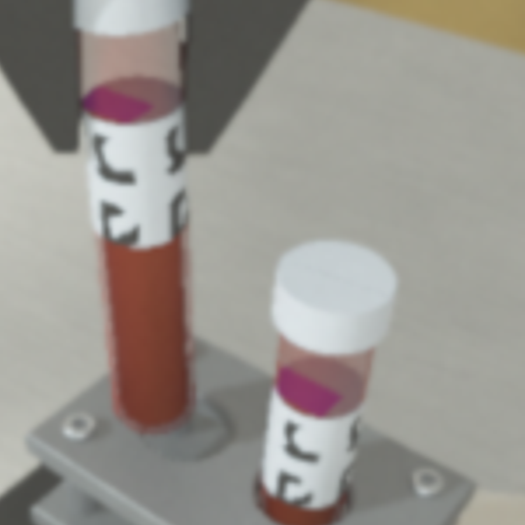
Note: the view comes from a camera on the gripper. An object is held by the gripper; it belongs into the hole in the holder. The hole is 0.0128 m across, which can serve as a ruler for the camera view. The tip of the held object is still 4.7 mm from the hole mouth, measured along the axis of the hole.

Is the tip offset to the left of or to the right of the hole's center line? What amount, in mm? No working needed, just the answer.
Left, 5 mm
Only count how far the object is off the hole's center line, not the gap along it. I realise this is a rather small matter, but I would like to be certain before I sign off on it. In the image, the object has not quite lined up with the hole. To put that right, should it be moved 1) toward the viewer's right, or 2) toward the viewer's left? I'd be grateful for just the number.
1
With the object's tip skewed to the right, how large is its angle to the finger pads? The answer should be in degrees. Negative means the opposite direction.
4
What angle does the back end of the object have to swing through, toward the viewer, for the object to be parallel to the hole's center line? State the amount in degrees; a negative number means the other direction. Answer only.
-1
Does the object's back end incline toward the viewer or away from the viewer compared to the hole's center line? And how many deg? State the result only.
Toward, 1 deg
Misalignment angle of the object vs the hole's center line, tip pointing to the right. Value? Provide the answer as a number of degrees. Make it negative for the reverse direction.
4
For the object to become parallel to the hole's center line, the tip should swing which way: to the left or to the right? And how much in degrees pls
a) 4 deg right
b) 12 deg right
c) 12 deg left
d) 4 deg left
d
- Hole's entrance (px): x=188, y=425
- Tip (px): x=155, y=408
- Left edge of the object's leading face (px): x=118, y=408
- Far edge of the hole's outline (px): x=188, y=394
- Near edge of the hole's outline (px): x=187, y=458
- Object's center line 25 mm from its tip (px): x=144, y=263
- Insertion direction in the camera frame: [-0.02, 0.83, 0.56]
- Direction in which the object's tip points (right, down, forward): [0.05, 0.82, 0.58]
